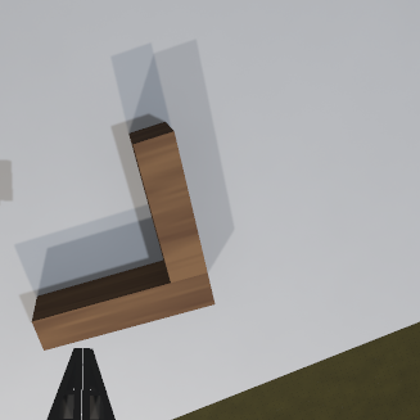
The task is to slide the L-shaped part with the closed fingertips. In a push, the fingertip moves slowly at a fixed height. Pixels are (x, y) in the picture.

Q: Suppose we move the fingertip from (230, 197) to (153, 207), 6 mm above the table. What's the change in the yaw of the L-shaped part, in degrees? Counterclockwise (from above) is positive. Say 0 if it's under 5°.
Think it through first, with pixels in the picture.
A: In the picture, it goes mostly left.
The center of mass is at (140, 260). Projected to the push's height, it's at (139, 253).
The push's line passes above the center of mass.
Pushing left, above the center of mass, turns it counterclockwise.
Answer: 16
